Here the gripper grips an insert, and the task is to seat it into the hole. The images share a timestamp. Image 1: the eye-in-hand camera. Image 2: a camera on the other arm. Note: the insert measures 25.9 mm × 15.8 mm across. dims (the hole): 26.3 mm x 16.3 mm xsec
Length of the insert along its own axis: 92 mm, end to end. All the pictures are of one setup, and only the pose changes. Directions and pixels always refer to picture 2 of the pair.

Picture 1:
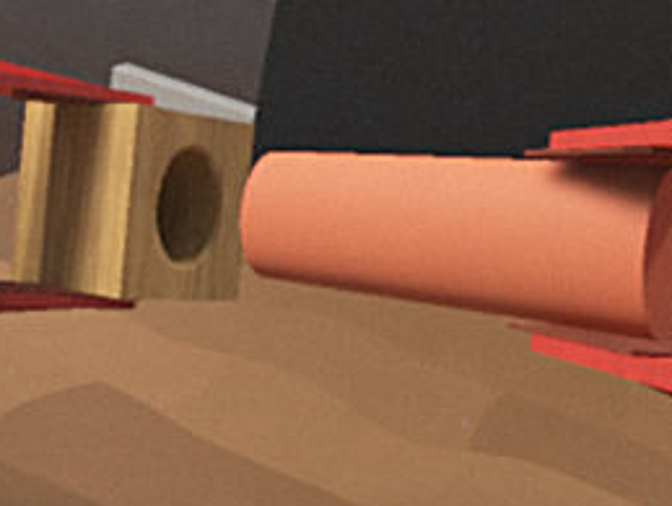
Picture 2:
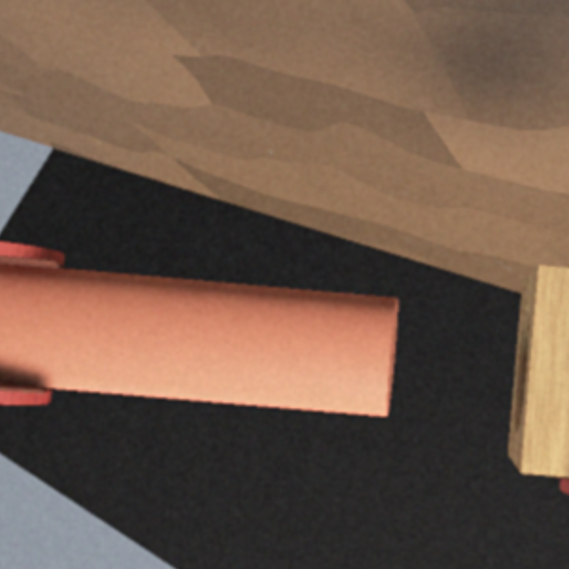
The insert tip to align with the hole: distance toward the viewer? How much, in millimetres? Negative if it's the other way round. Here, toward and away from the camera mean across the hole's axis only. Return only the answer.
0.0

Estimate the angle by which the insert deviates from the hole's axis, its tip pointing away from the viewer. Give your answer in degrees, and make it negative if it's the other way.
0

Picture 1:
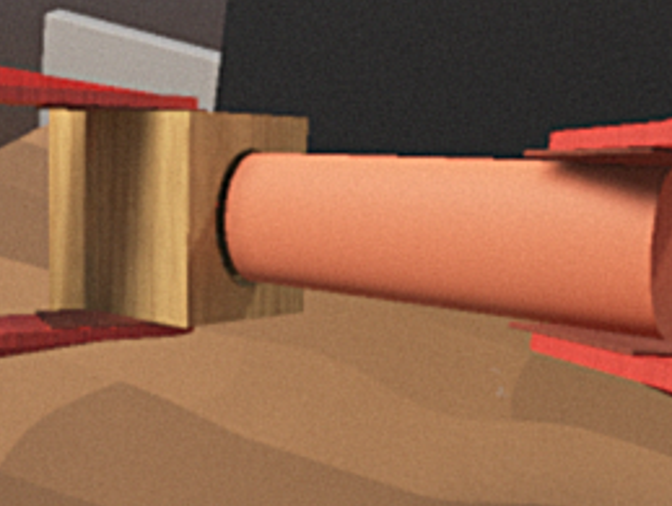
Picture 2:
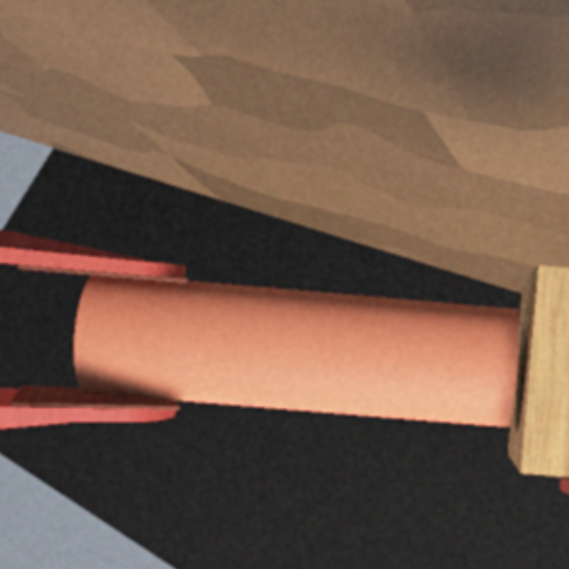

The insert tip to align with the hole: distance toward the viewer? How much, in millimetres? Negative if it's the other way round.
0.1

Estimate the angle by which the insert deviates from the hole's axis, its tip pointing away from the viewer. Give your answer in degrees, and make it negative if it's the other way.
0

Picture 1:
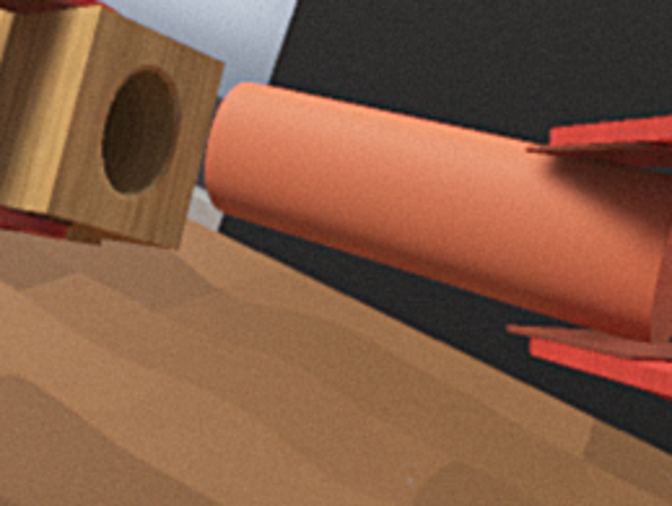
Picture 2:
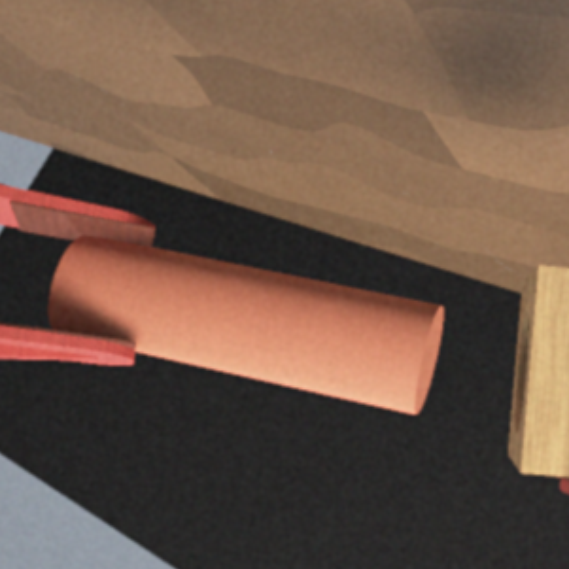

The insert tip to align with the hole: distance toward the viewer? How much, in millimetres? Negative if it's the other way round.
8.4

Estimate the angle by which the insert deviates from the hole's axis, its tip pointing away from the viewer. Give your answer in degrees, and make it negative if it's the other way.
-11

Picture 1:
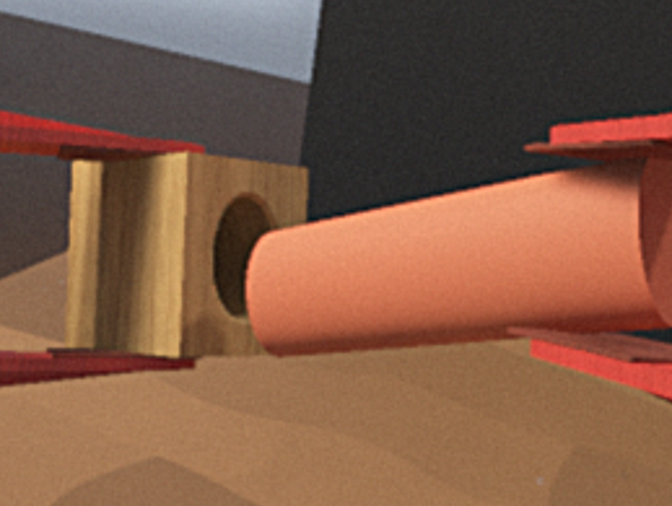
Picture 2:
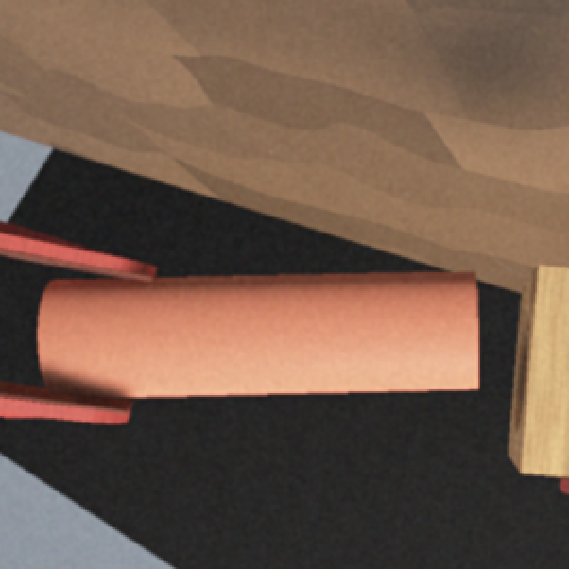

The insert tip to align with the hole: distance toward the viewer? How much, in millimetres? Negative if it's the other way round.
0.6

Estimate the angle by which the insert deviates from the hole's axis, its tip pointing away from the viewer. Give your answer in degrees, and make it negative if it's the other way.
0
